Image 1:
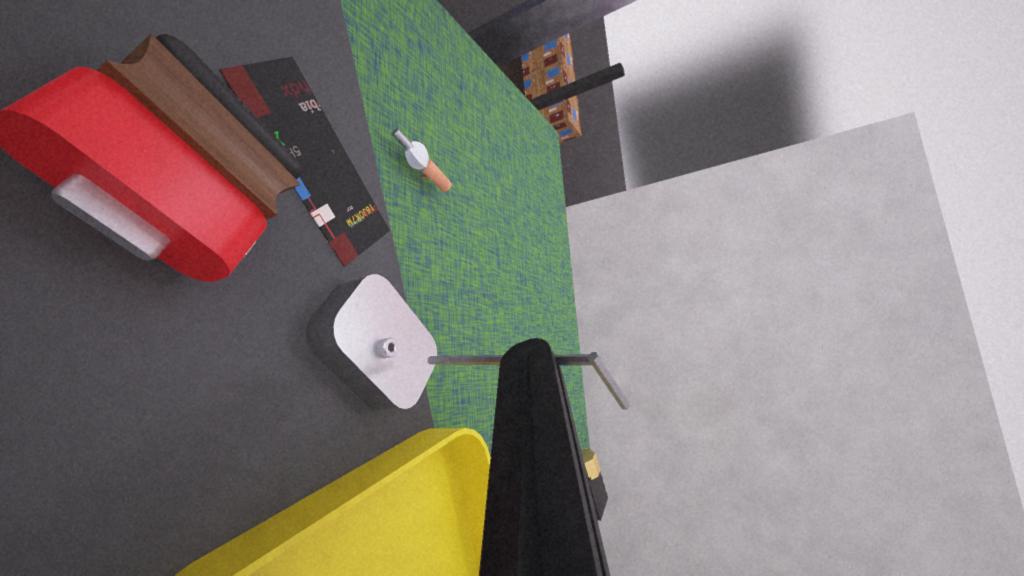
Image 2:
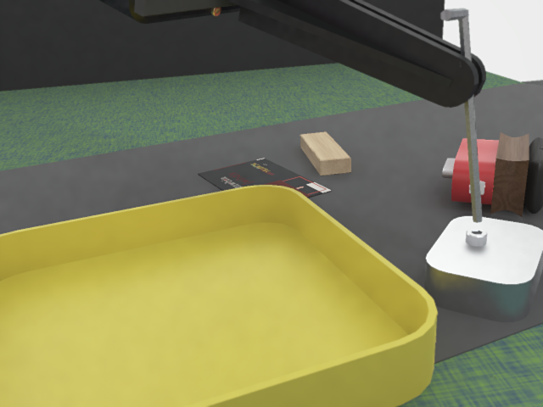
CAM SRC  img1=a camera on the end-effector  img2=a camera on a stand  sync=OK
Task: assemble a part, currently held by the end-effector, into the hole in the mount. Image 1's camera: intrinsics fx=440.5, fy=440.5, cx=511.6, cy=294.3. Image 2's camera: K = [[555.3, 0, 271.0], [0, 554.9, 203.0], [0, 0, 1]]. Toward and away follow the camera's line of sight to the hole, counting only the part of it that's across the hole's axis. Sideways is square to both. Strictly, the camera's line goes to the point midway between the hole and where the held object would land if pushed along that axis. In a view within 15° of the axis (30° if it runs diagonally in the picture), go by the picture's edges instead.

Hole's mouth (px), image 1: (391, 347)
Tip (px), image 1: (430, 360)
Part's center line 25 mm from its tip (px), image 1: (472, 360)
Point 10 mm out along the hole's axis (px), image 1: (409, 344)
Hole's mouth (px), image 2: (476, 232)
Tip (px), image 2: (477, 221)
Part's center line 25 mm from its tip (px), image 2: (473, 160)
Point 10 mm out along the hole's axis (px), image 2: (478, 210)
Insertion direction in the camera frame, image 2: [0.06, 0.92, 0.38]
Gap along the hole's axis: 10.9 mm
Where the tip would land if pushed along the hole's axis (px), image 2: (475, 246)
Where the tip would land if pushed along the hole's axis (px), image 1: (411, 362)
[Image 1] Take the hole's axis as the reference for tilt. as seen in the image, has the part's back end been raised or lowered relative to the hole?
it's been lowered.
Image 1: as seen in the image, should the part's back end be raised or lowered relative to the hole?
it should be raised.
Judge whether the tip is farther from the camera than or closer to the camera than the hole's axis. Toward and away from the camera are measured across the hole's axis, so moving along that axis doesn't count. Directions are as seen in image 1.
Farther
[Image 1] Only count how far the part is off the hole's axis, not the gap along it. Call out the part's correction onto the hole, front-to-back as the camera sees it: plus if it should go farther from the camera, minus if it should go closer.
-10.9 mm
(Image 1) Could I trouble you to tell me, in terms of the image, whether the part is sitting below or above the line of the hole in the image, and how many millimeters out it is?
Below, 7.4 mm
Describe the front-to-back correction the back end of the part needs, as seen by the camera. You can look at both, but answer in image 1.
Leaning away from the camera
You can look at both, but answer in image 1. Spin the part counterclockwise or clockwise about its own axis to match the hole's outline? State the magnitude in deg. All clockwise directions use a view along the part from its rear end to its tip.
Unclear from this view: probably between 31° clockwise and 6° counterclockwise. I'd look again from closer, or from another side.
